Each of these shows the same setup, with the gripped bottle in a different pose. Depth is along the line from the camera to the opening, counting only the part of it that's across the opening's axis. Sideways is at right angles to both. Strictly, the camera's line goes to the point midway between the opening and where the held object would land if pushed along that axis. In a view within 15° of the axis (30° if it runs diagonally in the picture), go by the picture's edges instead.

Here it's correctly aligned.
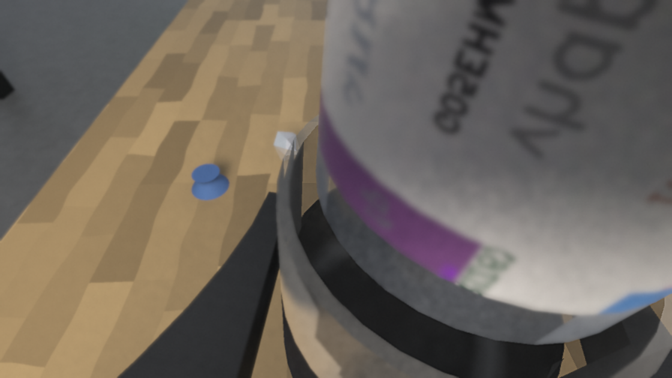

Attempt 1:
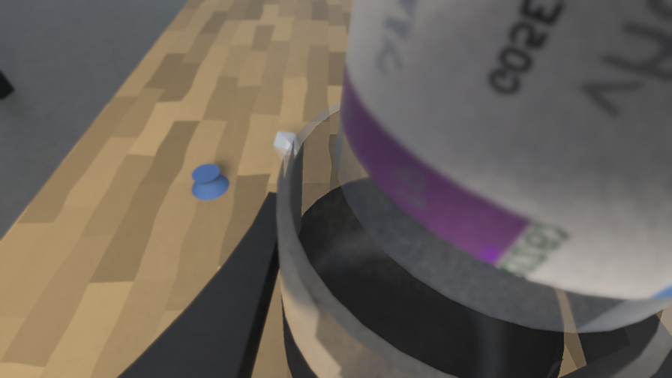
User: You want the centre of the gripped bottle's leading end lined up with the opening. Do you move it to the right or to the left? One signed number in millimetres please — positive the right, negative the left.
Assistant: -2.1

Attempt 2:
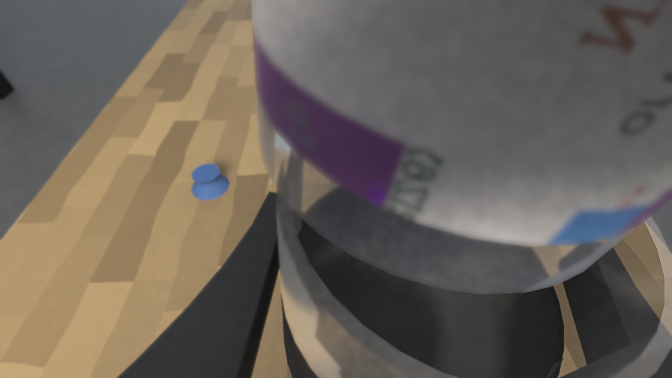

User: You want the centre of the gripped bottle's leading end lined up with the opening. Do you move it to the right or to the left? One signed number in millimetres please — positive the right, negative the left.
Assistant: 8.5

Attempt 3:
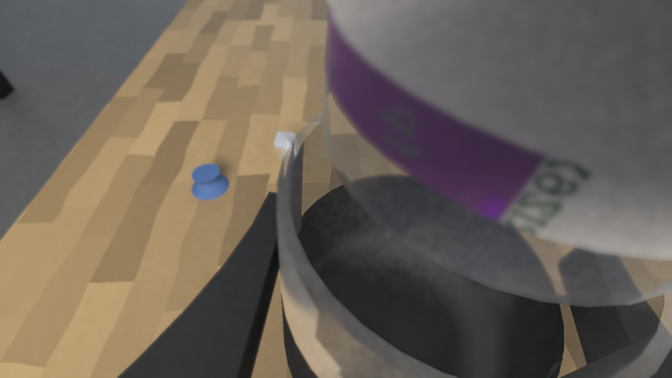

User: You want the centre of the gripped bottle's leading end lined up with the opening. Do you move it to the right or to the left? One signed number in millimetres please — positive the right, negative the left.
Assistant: 0.0

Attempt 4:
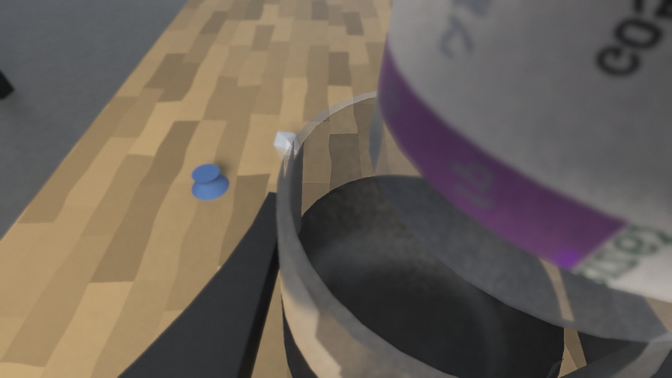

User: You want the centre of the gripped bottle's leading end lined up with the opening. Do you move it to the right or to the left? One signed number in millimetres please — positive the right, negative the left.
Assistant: -6.9

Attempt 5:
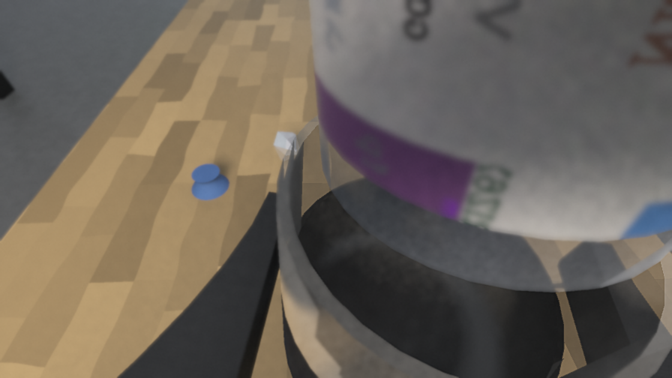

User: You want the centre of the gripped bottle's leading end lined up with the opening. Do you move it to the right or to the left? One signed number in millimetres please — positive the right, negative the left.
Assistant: 0.9

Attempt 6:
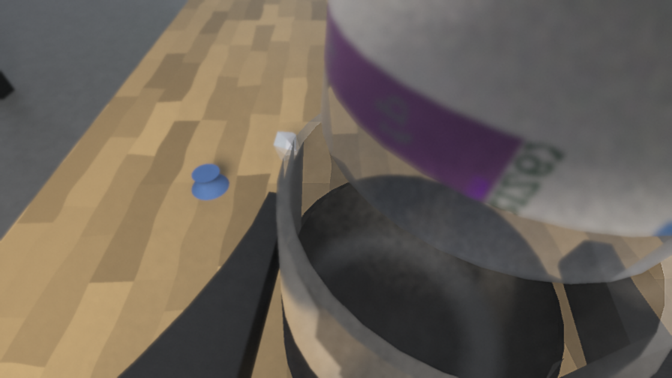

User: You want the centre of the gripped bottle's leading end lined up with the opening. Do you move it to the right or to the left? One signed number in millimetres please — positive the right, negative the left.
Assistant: 1.5

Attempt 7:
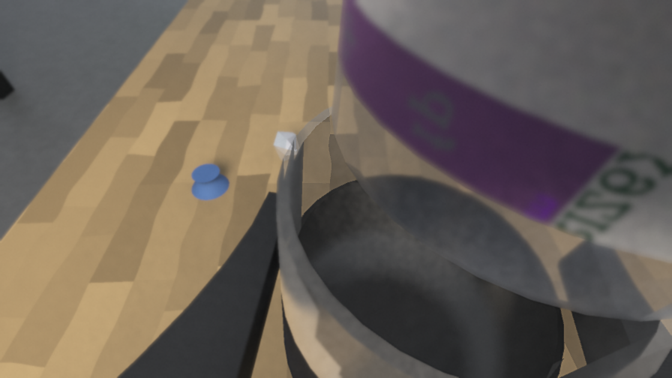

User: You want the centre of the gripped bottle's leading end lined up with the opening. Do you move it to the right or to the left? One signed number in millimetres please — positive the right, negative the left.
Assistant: -2.5
